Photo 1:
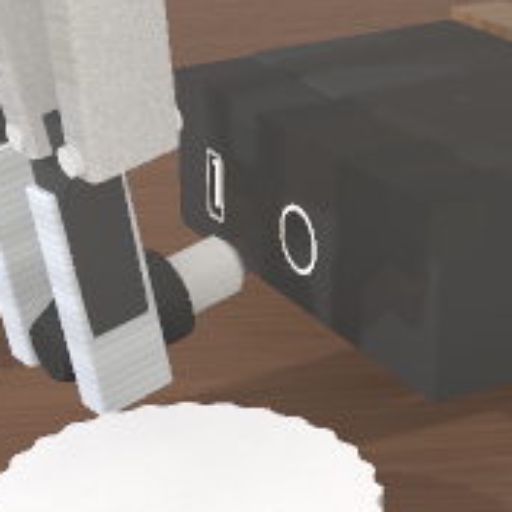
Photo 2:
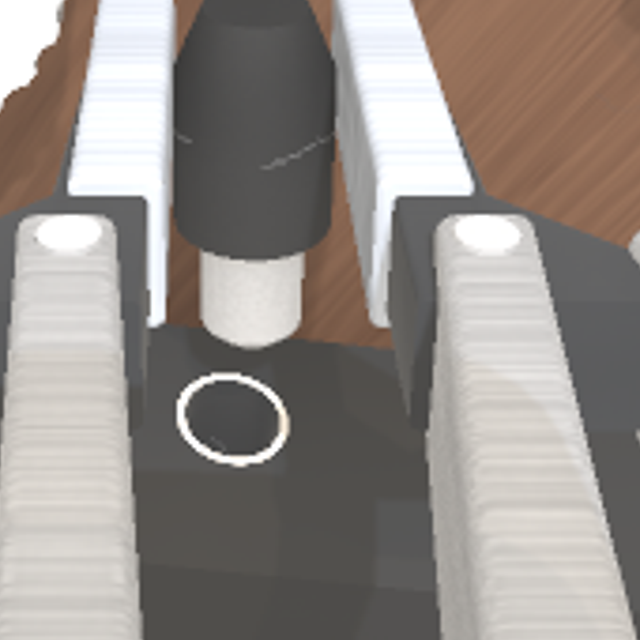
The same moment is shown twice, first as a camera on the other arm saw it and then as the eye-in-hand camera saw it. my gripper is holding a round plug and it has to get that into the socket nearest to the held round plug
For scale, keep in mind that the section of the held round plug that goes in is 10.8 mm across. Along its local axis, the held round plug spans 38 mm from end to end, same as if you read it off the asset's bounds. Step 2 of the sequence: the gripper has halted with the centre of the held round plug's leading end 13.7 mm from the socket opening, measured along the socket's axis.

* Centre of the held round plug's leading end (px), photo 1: (230, 260)
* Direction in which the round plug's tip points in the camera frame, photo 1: [0.79, -0.42, 0.45]
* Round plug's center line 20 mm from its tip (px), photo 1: (137, 307)
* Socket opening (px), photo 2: (232, 417)
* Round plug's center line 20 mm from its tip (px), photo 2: (253, 167)
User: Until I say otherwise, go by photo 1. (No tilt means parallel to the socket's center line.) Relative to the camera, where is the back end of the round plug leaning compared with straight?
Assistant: Toward the camera
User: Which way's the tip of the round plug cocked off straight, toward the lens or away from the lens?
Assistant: Away
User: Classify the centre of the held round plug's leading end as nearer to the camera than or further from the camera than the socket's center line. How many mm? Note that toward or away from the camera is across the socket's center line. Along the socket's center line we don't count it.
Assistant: 0 mm
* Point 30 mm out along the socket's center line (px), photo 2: (277, 222)
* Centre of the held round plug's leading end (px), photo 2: (250, 326)
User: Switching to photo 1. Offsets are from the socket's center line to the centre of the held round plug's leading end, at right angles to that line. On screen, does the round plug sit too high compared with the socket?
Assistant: No
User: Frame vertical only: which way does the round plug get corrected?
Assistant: Toward the top
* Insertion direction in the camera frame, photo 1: [0.89, -0.21, 0.41]
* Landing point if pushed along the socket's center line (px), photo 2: (231, 409)
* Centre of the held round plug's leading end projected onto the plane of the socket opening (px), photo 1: (298, 245)
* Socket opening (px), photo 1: (297, 239)
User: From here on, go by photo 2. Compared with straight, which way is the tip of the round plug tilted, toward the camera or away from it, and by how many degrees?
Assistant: Toward the camera, 8.5°
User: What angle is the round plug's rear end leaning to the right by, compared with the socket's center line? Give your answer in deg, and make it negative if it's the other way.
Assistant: -9.9
